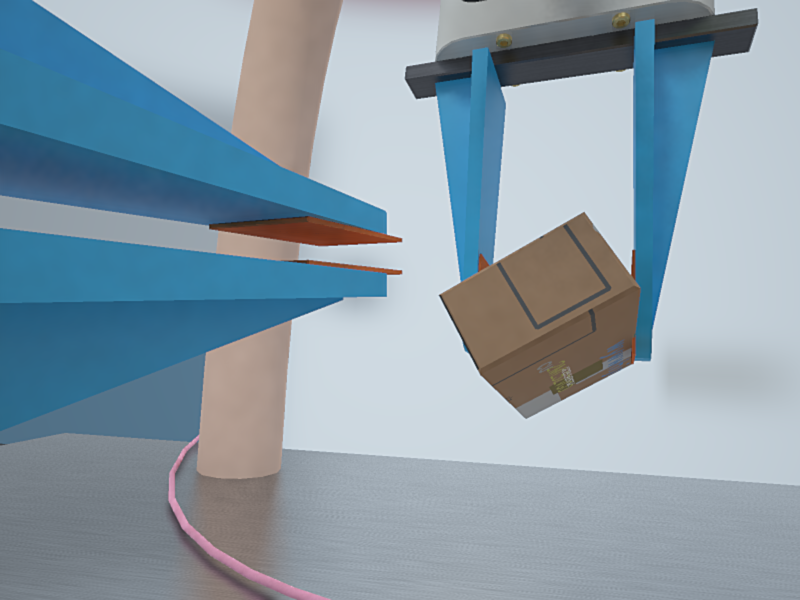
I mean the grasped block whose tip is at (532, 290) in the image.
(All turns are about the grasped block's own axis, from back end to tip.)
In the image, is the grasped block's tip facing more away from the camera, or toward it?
toward

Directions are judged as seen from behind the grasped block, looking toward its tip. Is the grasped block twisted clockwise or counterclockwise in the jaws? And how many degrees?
32° clockwise
